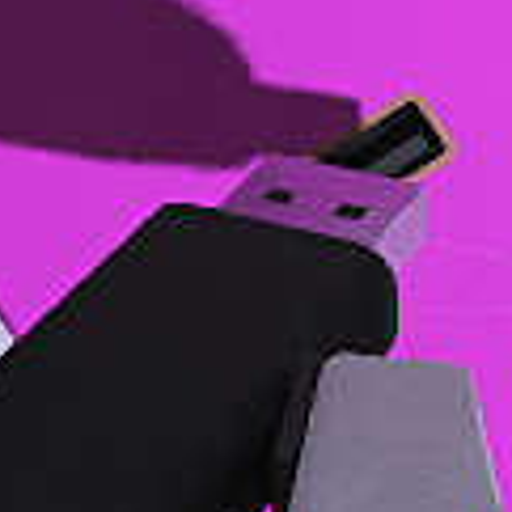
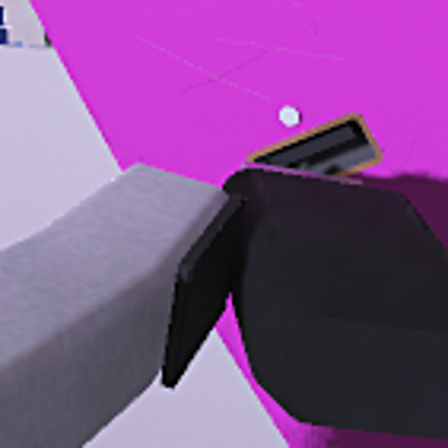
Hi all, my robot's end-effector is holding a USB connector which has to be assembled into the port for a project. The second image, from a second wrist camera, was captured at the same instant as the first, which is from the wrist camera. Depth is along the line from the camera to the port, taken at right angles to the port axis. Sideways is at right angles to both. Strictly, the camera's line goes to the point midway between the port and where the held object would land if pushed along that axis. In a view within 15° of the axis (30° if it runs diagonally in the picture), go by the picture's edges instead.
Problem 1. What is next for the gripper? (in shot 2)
Tilt the USB connector's rear end 12 degrees left and 18 degrees away from the camera, pivoting on its tip. Turn it 38 degrees counterclockwise, as seen from its rear end. Then slide it straight in.

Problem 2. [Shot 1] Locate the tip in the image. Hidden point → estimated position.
(348,195)

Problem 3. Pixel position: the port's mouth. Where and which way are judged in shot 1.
(363,167)

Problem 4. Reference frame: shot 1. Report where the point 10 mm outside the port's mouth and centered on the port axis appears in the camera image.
(345,203)

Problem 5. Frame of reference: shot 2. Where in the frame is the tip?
(298,192)

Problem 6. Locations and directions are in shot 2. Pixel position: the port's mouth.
(314,158)

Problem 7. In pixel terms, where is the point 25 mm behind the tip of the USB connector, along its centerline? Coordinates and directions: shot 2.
(335,266)

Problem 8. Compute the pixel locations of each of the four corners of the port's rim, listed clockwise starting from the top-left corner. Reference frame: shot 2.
(251,159), (355,117), (377,157), (273,198)

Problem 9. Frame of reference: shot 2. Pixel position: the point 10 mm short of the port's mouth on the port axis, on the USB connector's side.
(294,199)

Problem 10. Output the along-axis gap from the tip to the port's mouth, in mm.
8

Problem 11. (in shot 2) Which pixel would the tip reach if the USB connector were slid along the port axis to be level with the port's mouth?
(314,159)

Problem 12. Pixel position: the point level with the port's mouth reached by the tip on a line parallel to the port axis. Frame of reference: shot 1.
(362,166)
